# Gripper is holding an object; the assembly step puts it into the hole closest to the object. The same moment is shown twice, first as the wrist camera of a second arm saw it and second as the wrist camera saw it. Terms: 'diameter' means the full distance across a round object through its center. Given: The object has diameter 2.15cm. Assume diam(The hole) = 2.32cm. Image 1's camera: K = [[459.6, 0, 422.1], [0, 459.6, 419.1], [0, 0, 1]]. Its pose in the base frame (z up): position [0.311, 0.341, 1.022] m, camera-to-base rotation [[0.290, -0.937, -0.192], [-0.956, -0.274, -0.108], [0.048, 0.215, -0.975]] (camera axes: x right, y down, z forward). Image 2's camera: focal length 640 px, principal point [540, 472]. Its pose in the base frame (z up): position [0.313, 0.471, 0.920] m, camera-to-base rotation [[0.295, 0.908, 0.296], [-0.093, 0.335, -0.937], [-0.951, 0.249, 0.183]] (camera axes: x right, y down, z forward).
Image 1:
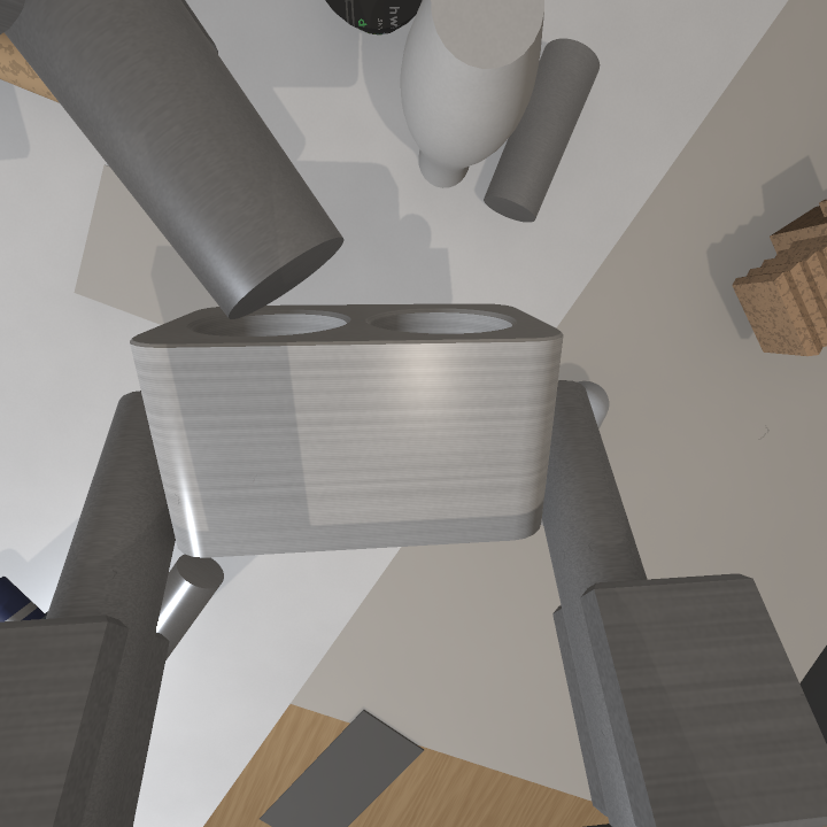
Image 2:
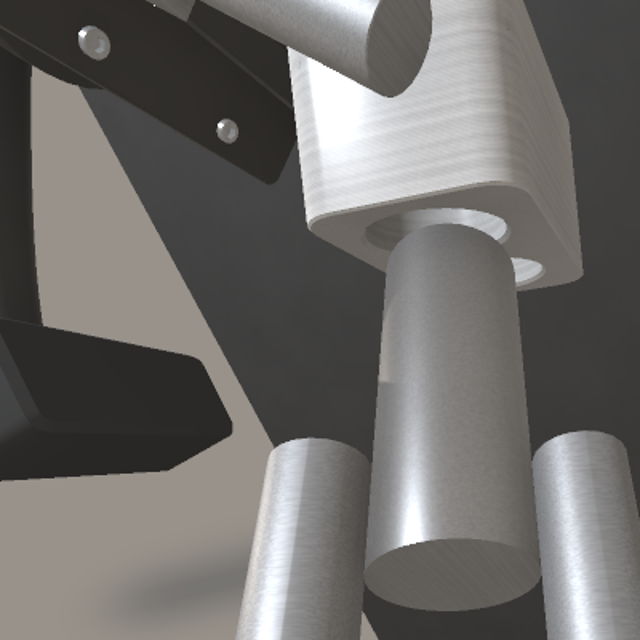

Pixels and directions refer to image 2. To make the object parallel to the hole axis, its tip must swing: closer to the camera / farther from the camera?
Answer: closer
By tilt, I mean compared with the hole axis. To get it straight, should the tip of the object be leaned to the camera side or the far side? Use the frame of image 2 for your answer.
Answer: Lean it 35° to the camera side.
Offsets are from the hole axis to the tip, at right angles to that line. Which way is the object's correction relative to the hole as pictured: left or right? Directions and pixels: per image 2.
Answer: Left
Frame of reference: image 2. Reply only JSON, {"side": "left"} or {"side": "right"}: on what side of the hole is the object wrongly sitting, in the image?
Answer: {"side": "right"}
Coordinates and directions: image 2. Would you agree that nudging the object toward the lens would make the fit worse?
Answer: No
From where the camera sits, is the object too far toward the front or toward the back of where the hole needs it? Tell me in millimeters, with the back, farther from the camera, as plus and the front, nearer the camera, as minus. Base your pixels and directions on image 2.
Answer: +2.4 mm
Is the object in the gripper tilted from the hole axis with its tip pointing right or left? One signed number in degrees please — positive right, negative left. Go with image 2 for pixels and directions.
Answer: +4
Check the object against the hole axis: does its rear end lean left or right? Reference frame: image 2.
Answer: left
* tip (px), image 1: [287, 279]
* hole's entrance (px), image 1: [272, 321]
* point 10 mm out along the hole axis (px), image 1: [265, 253]
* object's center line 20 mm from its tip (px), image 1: [200, 160]
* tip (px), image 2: [451, 278]
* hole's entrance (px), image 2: [437, 237]
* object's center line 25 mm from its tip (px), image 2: [452, 391]
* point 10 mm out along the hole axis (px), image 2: [443, 298]
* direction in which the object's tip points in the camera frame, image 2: [-0.08, -0.84, 0.54]
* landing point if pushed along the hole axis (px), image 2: [447, 241]
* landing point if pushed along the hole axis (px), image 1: [291, 319]
